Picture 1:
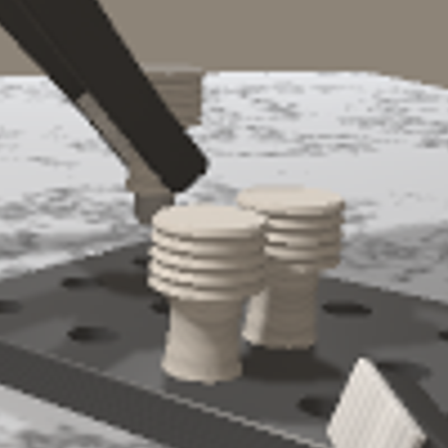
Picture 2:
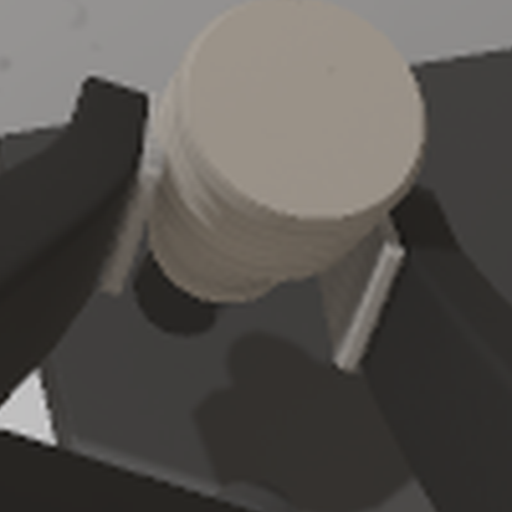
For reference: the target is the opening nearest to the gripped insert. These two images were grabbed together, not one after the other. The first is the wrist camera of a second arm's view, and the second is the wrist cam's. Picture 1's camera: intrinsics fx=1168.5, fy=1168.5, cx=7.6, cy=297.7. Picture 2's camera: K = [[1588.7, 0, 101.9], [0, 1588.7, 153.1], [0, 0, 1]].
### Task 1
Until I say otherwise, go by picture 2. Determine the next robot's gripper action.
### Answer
It's lined up and straight, so push it straight in.

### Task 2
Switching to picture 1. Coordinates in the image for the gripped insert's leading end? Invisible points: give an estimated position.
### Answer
x=153, y=223

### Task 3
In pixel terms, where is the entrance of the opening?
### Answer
x=153, y=262

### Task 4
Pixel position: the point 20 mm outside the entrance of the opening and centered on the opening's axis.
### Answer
x=156, y=183

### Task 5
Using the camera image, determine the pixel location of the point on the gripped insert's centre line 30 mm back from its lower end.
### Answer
x=159, y=100

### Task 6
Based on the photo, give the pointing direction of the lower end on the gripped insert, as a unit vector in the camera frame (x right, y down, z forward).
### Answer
[-0.01, 0.96, 0.29]

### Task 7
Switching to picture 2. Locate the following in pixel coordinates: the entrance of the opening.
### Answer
x=183, y=288

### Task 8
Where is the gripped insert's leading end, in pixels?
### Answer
x=202, y=260

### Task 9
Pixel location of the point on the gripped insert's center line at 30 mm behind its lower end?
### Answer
x=281, y=142

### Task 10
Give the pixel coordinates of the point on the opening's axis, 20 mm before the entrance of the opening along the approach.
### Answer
x=227, y=222

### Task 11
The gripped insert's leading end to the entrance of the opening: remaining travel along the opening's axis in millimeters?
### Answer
10 mm

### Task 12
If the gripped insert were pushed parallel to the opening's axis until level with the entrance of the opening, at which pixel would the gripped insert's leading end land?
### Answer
x=181, y=291

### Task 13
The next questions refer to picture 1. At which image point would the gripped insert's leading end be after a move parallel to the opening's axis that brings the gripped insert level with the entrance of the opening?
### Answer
x=151, y=262

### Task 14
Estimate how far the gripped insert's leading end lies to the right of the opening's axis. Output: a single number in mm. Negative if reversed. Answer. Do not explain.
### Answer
0
